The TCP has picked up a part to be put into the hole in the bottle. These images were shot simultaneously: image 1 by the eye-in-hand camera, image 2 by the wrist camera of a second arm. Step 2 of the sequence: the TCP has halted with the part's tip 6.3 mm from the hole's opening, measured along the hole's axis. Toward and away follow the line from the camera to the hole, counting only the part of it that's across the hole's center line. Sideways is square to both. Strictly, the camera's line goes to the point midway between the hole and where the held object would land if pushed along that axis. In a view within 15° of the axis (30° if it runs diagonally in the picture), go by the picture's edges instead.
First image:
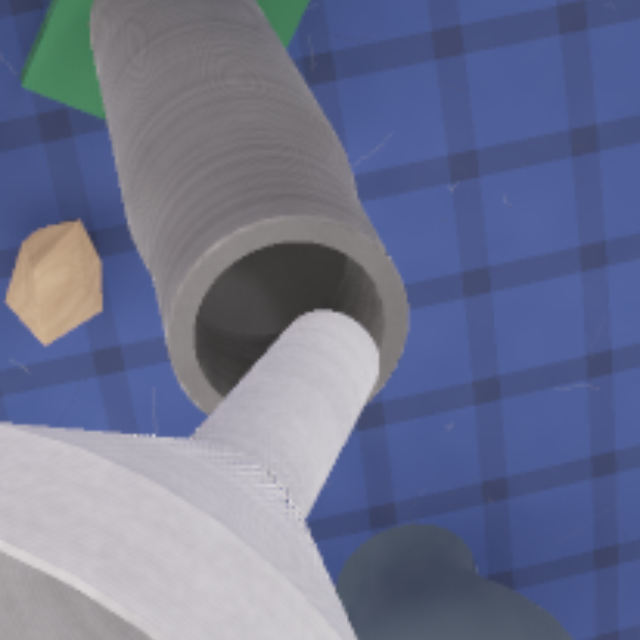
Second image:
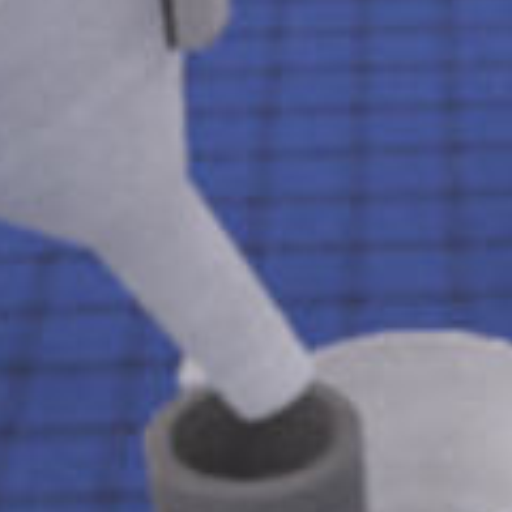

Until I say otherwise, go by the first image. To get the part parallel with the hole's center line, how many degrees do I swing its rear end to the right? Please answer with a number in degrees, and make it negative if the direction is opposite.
29

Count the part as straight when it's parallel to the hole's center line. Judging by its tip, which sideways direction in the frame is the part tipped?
Right
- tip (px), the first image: [330, 357]
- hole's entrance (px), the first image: [290, 331]
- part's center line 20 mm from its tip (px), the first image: [259, 461]
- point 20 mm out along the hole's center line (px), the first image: [325, 428]
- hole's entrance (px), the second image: [254, 430]
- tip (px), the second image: [276, 388]
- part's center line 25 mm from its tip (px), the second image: [150, 227]
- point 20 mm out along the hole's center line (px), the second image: [239, 287]
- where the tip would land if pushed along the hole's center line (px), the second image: [280, 431]
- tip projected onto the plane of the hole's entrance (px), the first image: [319, 329]

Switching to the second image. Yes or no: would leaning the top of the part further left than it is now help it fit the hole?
no

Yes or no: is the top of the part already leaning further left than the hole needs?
yes

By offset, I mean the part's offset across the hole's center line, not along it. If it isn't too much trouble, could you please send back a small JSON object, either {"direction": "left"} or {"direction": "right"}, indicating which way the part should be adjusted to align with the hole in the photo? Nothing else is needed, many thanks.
{"direction": "left"}

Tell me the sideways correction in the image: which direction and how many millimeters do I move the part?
Left, 3.0 mm
